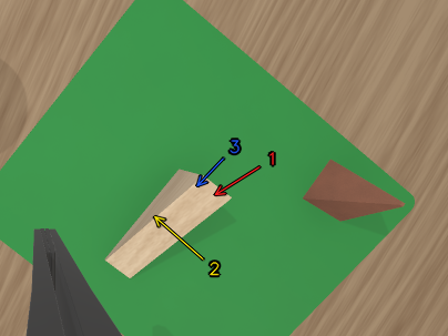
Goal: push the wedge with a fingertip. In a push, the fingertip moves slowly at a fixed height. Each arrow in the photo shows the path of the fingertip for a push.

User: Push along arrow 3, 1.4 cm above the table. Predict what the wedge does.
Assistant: It slides along with almost no turn.
